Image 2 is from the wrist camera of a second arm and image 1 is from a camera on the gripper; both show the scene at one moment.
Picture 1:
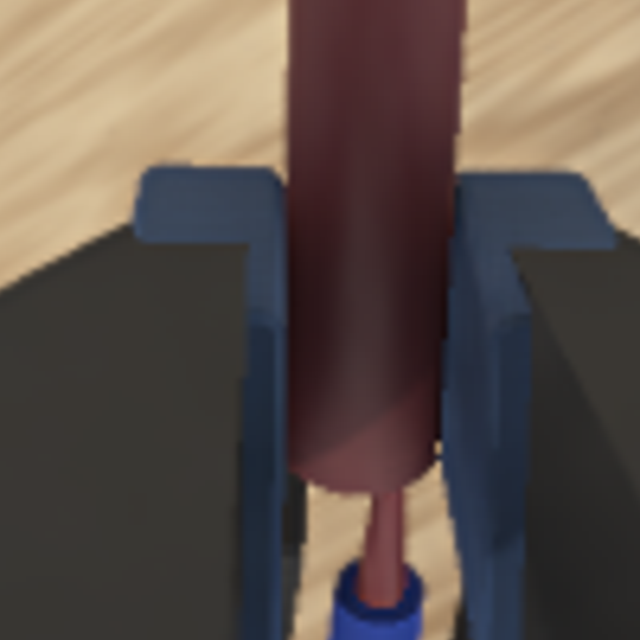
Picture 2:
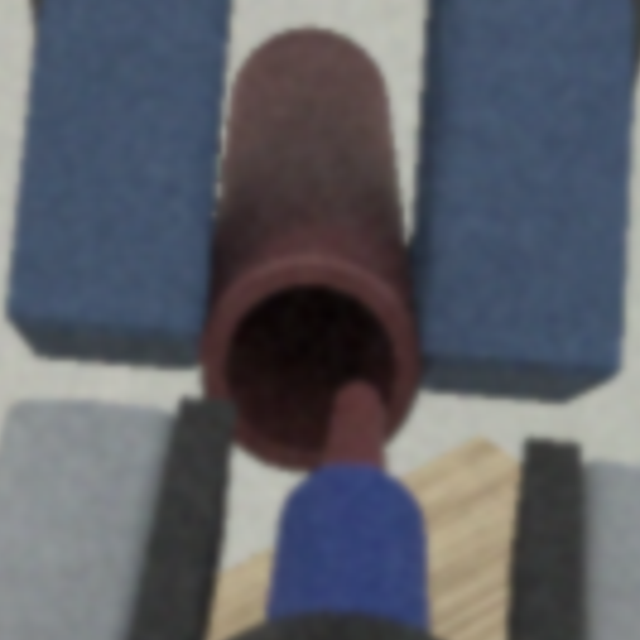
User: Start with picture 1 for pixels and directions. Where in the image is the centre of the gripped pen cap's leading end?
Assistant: [359, 448]
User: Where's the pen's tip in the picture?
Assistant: [391, 479]
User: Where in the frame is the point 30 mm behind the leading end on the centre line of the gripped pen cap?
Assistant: [376, 38]
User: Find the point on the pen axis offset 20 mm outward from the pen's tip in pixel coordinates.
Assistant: [415, 254]
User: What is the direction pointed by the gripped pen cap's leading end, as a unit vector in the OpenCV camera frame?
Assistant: [-0.02, 0.82, 0.58]
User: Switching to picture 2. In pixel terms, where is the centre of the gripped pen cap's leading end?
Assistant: [310, 367]
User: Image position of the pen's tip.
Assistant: [358, 404]
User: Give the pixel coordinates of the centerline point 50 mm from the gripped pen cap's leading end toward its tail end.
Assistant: [309, 118]
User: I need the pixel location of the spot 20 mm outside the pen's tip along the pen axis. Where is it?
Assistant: [367, 220]
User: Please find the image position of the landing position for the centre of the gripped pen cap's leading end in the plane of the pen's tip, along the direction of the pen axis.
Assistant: [307, 397]
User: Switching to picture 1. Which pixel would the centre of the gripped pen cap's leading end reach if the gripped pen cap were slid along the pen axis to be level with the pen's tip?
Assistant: [356, 478]
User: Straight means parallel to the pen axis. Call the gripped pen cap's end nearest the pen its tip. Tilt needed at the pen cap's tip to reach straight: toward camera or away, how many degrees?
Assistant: Away, 9°
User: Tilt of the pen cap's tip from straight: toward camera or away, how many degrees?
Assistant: Toward, 9°
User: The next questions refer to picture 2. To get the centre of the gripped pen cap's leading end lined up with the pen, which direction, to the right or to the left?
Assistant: Right
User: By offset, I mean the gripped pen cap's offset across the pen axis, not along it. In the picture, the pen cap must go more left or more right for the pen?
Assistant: More right
